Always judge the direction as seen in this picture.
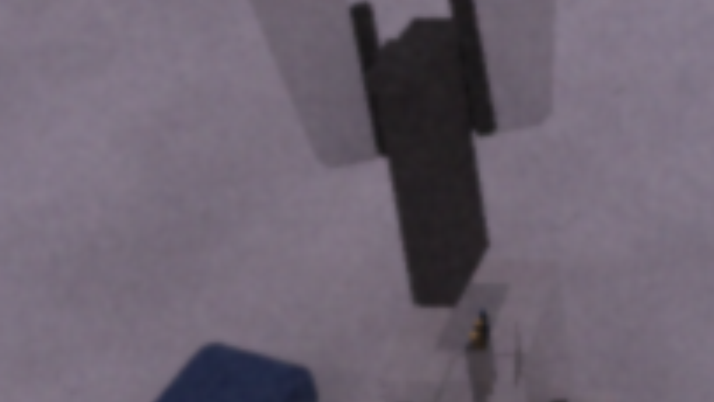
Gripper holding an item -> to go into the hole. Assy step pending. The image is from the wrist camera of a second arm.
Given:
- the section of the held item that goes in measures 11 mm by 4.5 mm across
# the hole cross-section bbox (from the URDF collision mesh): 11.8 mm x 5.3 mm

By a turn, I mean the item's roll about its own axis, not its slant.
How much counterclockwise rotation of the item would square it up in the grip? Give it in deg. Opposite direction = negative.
26

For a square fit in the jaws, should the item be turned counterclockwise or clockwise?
counterclockwise
